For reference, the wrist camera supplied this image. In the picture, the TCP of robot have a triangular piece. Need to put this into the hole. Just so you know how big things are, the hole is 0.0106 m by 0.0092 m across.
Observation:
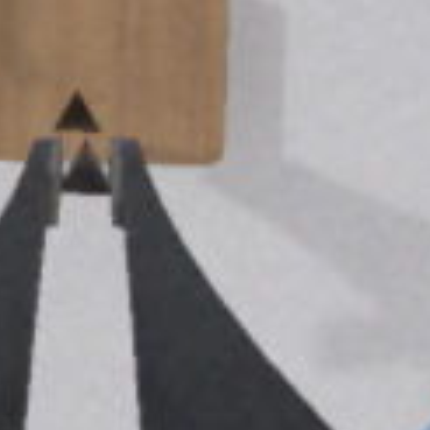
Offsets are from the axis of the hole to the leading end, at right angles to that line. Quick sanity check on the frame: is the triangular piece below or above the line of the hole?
Below
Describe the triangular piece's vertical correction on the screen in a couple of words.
Move it up
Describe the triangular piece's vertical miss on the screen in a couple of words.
Too far down
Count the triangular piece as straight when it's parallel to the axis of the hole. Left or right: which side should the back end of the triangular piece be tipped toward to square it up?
Left
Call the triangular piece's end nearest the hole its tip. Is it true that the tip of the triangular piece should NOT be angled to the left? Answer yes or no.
yes
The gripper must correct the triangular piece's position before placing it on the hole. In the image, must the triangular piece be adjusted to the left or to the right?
To the left
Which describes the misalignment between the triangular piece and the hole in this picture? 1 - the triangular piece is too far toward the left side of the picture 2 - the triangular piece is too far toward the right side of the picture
2
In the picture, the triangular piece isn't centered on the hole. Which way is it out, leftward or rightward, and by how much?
Rightward, 3.0 mm
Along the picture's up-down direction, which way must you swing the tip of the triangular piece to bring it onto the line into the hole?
Upward
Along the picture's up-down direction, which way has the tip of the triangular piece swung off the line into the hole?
Downward
